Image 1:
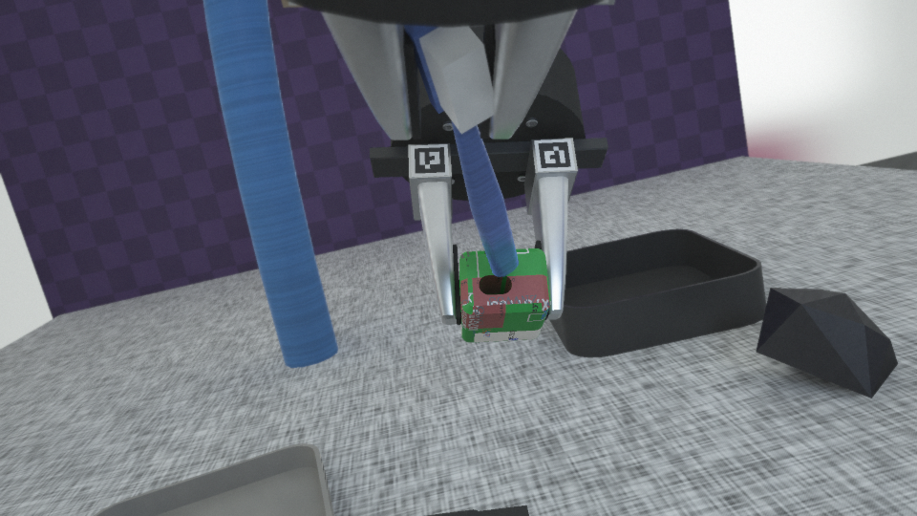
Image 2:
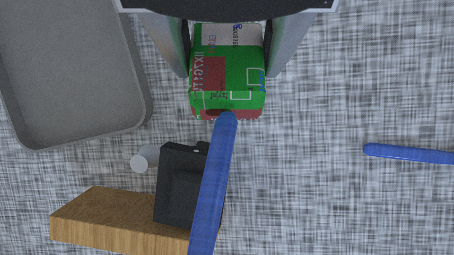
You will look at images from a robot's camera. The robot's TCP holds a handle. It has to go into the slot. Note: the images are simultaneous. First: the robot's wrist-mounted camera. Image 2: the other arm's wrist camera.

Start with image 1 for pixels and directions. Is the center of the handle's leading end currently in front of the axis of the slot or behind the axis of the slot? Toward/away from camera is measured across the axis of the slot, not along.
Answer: Behind
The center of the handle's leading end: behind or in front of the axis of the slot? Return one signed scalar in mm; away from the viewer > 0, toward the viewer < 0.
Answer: 5.1
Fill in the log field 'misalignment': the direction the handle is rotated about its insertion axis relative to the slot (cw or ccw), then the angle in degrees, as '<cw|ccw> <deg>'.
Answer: ccw 27.1
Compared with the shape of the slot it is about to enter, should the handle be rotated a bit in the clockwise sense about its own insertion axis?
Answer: Yes
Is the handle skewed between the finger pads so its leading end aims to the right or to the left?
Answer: Right
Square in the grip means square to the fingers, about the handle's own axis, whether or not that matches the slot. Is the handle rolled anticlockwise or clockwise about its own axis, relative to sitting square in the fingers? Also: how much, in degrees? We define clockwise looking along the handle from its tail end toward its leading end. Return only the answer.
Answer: 29.3° anticlockwise
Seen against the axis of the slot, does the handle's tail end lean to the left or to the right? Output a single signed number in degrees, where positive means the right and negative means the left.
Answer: -10.2
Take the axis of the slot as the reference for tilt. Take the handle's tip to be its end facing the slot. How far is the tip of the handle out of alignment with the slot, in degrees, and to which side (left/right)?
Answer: 10.2 degrees, right
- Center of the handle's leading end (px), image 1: (506,270)
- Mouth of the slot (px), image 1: (495,284)
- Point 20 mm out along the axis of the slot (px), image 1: (498,262)
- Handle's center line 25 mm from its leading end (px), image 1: (497,240)
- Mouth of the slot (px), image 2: (218,112)
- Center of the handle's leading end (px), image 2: (228,113)
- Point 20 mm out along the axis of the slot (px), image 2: (218,156)
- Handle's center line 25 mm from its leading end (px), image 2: (216,170)
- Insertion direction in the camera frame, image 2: [0.00, -0.92, 0.40]
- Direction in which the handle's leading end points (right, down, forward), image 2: [0.18, -0.90, 0.41]
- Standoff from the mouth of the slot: 2.7 mm
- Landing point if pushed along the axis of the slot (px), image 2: (228,108)
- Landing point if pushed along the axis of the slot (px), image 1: (505,273)
